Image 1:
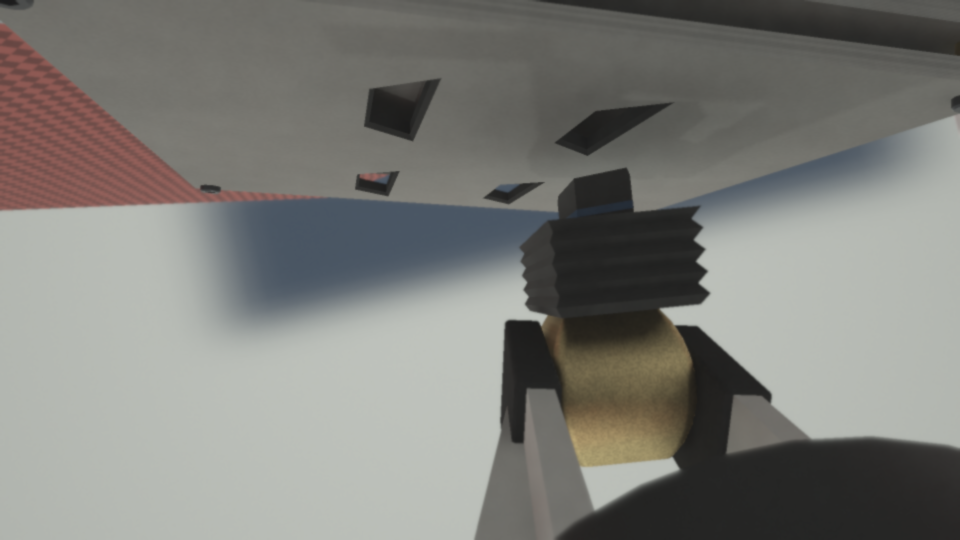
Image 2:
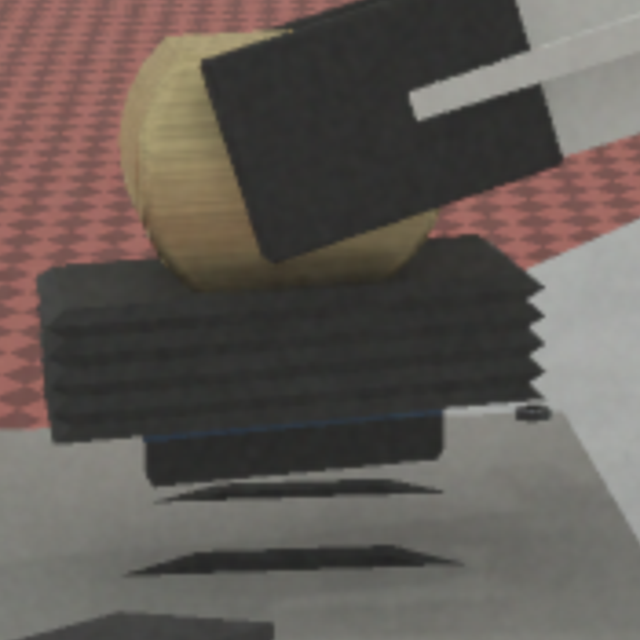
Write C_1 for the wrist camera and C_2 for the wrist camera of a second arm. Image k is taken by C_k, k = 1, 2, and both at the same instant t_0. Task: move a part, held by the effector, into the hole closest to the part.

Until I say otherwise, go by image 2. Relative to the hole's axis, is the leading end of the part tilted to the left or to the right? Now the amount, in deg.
0°

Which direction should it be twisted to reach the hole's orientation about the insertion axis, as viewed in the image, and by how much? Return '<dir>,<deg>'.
clockwise,11

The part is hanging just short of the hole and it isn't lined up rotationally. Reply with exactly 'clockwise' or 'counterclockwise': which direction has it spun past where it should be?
counterclockwise

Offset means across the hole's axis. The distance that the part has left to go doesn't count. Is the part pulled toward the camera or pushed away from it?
pushed

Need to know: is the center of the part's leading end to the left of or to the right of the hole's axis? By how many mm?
0.2 mm right

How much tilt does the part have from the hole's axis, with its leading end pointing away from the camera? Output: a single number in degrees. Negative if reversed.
8

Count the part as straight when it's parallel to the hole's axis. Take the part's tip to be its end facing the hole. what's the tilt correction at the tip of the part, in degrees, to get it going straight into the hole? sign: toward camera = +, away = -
+8°
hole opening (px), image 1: [599, 130]
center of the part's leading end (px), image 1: [585, 185]
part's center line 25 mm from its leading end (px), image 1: [598, 311]
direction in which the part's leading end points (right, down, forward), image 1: [-0.10, -0.99, 0.03]
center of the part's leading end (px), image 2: [292, 462]
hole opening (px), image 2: [293, 559]
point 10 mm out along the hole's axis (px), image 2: [290, 478]
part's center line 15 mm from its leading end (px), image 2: [287, 344]
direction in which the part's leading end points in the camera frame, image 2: [0.02, 0.97, 0.24]
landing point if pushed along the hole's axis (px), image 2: [295, 554]
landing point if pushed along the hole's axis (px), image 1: [587, 129]

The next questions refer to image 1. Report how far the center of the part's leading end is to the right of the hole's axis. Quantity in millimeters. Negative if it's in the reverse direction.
-2.4

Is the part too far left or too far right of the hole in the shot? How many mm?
Left, 2.4 mm
